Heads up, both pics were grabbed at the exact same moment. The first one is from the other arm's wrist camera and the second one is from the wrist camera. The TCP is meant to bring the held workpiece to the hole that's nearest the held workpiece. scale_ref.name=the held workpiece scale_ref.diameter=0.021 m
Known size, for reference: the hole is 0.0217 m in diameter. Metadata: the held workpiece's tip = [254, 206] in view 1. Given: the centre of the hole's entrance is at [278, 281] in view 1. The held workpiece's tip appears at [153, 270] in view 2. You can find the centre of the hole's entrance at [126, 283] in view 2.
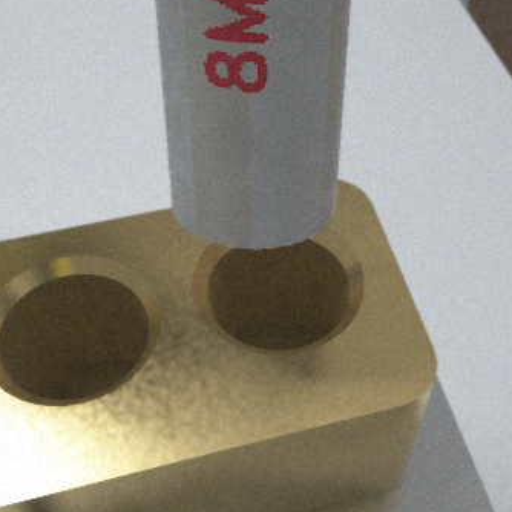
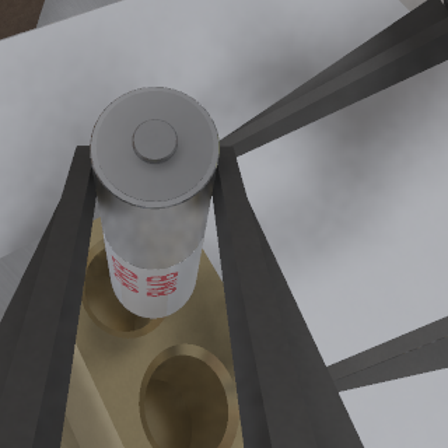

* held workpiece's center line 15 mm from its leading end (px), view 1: [253, 93]
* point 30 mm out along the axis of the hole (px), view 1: [273, 127]
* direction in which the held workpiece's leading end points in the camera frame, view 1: [-0.05, 0.76, 0.65]
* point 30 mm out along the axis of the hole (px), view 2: [164, 239]
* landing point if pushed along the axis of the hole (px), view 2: [132, 293]
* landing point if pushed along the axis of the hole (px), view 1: [259, 286]
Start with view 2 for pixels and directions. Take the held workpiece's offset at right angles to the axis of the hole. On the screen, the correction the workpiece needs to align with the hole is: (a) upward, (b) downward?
(a) upward
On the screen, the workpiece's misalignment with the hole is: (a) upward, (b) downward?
(b) downward
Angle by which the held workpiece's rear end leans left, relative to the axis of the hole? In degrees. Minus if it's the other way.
18
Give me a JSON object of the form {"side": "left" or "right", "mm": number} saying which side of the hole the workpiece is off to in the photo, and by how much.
{"side": "right", "mm": 2}
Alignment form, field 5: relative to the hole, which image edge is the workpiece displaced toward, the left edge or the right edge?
Right edge
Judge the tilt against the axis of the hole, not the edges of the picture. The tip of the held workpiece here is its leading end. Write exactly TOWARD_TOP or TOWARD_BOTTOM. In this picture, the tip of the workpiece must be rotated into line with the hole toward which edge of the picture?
TOWARD_BOTTOM
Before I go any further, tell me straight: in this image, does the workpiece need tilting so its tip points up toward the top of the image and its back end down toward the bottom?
No
